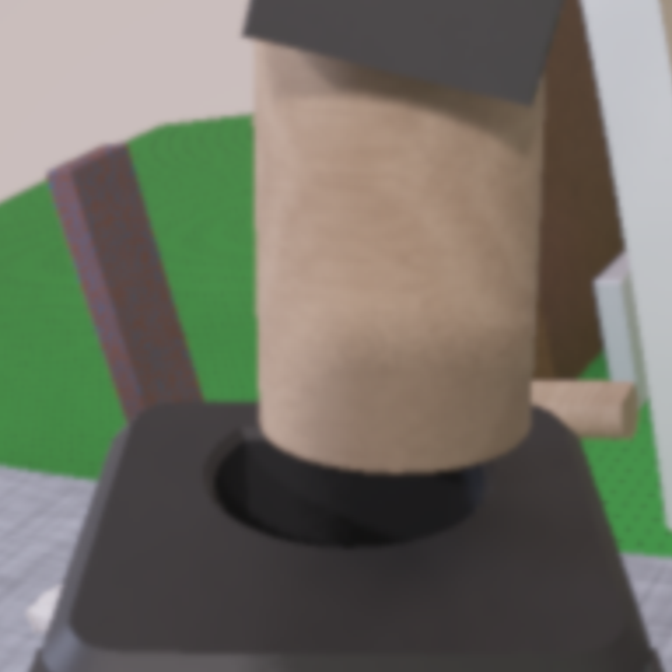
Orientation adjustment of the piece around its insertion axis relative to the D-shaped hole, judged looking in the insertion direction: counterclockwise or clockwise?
counterclockwise
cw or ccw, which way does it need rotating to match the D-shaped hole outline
ccw
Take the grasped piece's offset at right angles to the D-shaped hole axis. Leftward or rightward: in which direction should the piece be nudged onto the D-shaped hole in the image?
Leftward
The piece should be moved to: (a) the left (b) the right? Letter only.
a
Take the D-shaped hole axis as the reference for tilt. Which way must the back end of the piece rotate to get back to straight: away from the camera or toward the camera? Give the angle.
Toward the camera, 6°
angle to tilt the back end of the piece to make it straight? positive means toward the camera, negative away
+6°
